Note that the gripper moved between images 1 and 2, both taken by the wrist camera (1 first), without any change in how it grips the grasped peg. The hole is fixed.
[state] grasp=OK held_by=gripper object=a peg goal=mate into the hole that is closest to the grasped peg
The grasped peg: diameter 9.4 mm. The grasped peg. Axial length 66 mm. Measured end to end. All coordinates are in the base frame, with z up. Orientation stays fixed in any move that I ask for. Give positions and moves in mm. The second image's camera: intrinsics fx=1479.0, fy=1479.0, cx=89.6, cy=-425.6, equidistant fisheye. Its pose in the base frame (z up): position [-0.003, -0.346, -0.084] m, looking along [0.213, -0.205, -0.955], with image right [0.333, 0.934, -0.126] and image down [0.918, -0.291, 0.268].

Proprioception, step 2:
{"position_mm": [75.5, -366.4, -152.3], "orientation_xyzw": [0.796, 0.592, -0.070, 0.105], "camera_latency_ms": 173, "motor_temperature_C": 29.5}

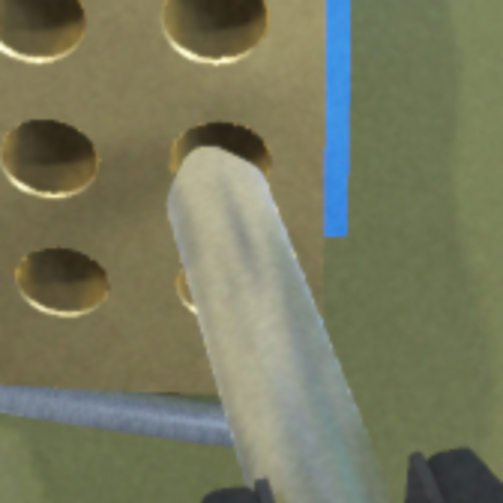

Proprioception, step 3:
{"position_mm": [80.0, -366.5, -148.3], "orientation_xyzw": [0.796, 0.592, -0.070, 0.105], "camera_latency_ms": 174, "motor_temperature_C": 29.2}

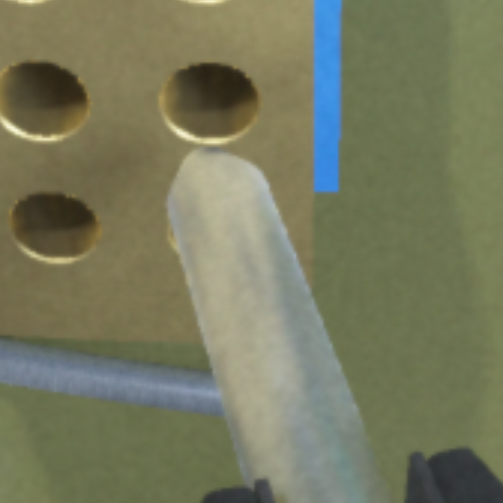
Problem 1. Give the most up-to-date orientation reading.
[0.796, 0.592, -0.070, 0.105]
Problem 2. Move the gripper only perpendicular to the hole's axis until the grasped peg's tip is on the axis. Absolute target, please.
[79.4, -366.5, -148.3]
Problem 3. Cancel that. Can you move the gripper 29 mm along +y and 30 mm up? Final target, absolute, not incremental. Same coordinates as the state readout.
[80.0, -337.5, -118.3]
